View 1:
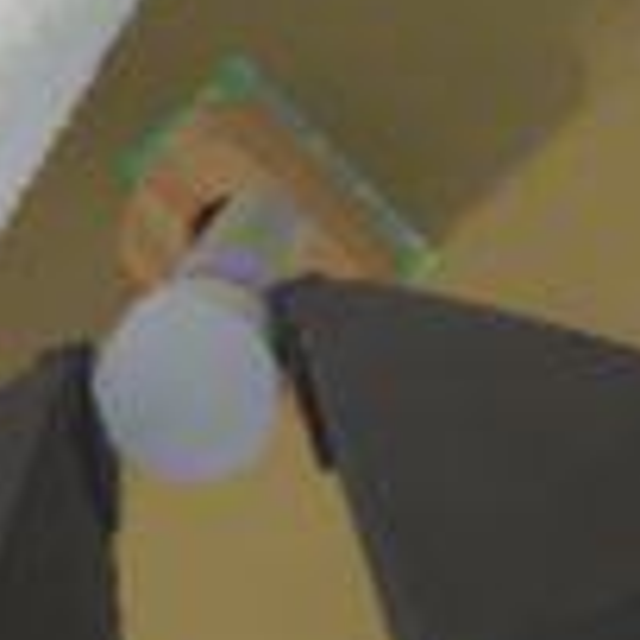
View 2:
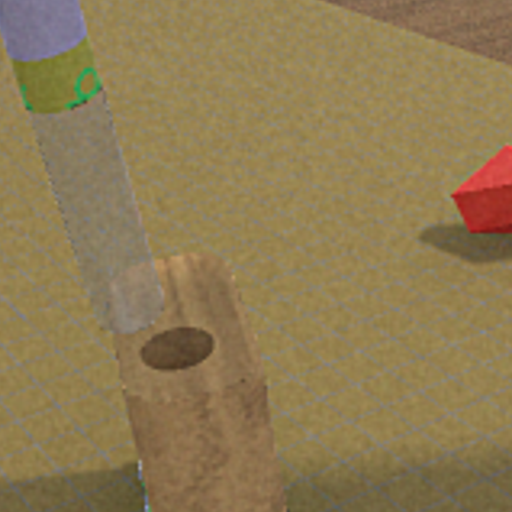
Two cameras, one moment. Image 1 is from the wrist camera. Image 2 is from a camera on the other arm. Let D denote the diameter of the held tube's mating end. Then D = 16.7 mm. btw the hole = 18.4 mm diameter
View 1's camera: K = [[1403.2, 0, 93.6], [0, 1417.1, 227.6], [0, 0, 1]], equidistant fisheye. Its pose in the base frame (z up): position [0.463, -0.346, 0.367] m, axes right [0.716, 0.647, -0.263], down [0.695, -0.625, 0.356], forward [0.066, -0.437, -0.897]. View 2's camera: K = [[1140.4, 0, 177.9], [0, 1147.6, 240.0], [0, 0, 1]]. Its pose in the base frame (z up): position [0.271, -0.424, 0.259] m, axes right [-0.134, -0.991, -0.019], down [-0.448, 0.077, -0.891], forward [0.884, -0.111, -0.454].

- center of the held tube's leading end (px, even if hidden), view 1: [262, 228]
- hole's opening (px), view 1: [231, 241]
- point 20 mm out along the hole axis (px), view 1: [224, 270]
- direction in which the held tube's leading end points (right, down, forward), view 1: [0.18, -0.14, 0.97]
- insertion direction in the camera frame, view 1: [0.16, -0.26, 0.95]
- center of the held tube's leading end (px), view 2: [131, 313]
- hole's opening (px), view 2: [177, 348]
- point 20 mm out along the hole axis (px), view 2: [162, 277]
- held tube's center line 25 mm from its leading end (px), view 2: [104, 227]
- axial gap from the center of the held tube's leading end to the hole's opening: 1.2 cm
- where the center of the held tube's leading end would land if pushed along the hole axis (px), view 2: [140, 355]
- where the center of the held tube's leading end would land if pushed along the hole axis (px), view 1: [265, 213]

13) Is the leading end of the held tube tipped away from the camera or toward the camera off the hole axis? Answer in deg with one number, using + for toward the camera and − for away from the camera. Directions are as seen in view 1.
-6.2

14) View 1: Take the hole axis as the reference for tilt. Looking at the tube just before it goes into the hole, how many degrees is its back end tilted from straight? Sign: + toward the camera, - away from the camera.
+6.2°

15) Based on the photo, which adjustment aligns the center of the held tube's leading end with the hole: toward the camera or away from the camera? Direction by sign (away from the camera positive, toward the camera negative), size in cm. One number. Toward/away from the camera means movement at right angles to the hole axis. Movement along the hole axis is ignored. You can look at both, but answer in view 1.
0.7

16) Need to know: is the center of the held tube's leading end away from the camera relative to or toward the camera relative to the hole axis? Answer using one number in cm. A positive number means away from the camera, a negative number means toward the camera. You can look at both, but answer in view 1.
-0.7

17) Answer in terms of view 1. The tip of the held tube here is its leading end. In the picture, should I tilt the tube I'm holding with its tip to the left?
Yes

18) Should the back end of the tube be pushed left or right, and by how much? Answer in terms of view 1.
Right, 2.6°

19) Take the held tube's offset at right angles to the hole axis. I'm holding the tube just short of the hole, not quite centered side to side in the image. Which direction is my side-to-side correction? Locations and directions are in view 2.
Rightward.

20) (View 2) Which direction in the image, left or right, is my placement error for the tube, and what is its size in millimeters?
Left, 9 mm

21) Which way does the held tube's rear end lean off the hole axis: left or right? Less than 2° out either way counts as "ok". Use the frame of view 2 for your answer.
left
